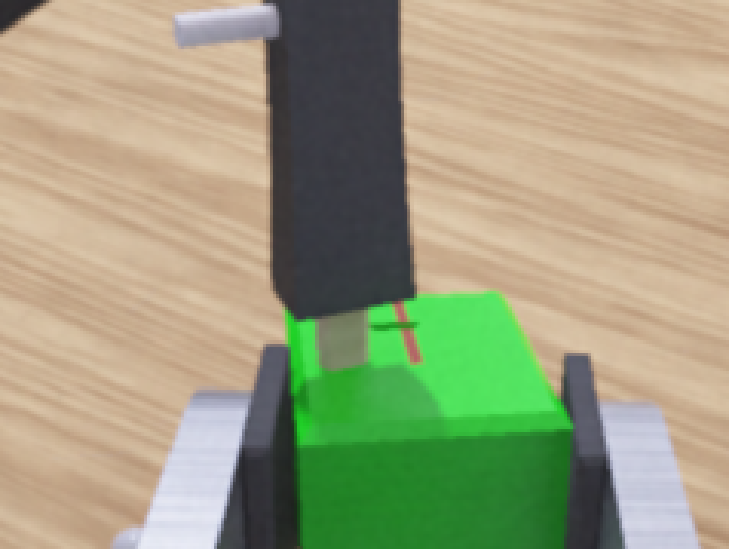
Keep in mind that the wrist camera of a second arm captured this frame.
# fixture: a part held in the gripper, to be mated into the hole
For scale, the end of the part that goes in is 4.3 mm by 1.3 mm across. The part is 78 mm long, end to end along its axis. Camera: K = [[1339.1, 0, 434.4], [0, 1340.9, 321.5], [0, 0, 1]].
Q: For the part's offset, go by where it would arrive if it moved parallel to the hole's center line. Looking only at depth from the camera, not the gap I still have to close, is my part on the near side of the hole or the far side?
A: It's on the near side.
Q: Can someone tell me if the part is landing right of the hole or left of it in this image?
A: It's landing left of it.
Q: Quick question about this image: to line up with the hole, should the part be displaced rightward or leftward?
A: It should be displaced rightward.
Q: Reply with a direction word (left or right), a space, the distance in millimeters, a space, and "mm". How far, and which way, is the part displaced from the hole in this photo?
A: left 4 mm
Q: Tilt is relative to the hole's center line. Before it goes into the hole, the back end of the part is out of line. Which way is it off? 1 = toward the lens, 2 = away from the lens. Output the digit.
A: 1
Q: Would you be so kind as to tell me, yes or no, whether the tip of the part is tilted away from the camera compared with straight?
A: Yes
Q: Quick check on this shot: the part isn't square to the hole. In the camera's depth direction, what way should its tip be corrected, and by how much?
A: Toward the camera, 4°
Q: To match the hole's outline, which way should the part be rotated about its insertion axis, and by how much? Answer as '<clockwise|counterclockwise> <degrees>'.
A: clockwise 15
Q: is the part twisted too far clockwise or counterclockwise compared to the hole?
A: counterclockwise
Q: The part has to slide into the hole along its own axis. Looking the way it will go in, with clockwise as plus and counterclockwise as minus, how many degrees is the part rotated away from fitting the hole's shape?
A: -15°
